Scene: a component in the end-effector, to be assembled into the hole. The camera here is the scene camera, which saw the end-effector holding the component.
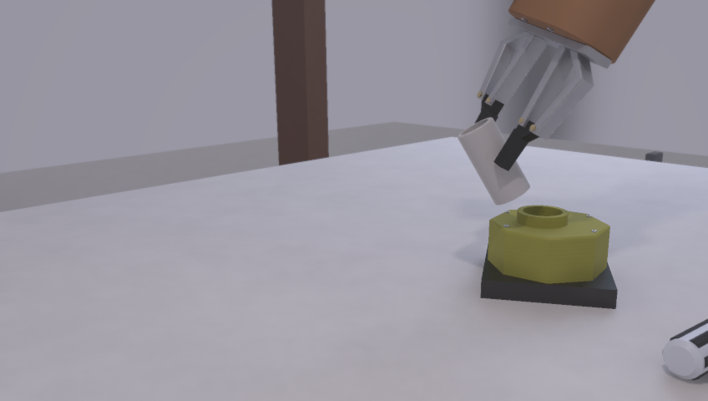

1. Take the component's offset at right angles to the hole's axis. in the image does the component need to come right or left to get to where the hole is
right
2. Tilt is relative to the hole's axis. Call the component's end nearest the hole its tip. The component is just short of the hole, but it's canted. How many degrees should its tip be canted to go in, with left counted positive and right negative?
+30°
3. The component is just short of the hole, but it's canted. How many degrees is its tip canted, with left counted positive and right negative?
-30°
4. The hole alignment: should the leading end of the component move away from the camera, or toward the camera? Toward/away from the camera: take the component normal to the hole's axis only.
Away
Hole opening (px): [542, 211]
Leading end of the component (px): [512, 194]
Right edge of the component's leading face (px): [530, 186]
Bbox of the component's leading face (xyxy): [494, 184, 530, 205]
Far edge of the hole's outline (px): [542, 206]
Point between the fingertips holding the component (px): [486, 154]
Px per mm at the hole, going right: 1.3
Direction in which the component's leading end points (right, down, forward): [0.51, 0.84, 0.16]
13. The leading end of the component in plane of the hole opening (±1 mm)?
No
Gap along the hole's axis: 18.6 mm
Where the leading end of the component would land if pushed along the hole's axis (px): [511, 217]
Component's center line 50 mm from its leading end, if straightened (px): [515, 131]
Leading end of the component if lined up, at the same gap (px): [543, 189]
